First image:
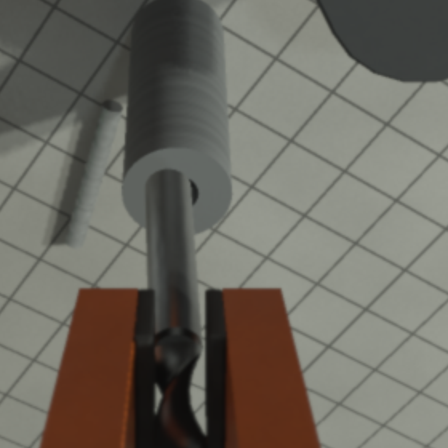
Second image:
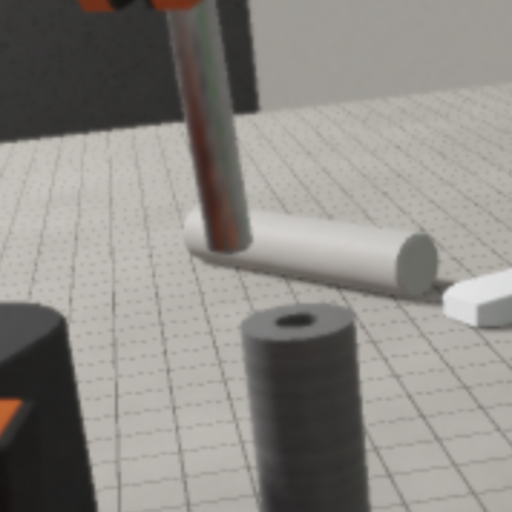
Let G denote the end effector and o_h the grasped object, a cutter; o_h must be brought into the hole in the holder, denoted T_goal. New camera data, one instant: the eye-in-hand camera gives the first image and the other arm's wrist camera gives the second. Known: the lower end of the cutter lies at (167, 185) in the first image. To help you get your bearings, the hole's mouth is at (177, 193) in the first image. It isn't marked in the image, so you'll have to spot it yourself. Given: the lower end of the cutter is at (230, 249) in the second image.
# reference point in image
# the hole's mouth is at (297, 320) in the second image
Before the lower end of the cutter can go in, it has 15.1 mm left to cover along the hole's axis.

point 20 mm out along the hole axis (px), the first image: (176, 270)
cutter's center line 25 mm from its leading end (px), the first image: (172, 289)
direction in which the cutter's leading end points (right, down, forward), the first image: [-0.04, -0.62, 0.79]
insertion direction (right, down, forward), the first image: [0.00, -0.64, 0.77]
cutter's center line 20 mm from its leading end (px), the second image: (208, 115)
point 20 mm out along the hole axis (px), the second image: (284, 198)
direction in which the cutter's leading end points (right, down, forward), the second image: [0.14, 0.93, 0.35]
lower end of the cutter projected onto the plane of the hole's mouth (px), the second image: (242, 344)
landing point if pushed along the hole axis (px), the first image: (168, 130)
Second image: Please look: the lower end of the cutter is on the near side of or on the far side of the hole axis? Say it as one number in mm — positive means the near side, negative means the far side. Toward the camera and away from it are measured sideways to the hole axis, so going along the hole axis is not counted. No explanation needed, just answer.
8.9
